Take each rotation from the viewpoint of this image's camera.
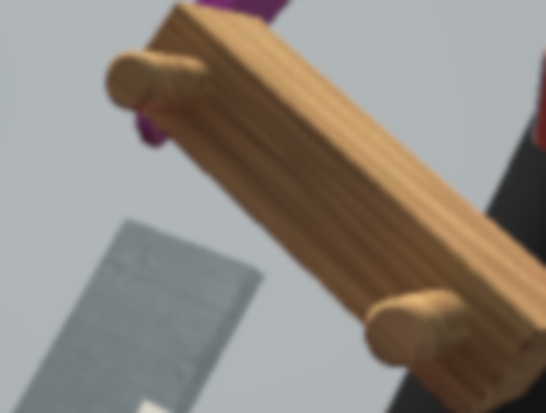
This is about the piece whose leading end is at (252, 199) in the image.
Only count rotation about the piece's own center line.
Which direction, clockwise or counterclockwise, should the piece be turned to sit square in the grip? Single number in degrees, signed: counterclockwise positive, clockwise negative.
20
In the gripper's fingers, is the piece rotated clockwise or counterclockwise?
Clockwise
